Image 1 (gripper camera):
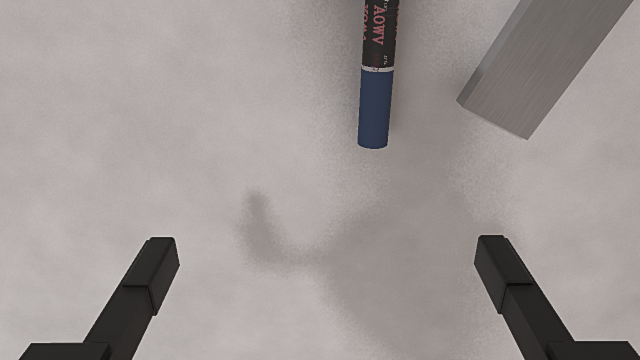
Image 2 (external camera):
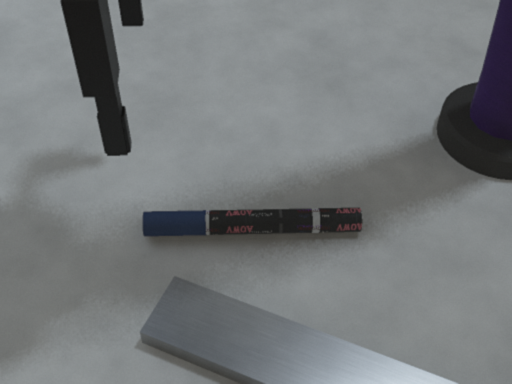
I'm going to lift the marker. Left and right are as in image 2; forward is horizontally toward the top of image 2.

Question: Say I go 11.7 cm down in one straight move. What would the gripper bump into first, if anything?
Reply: The table
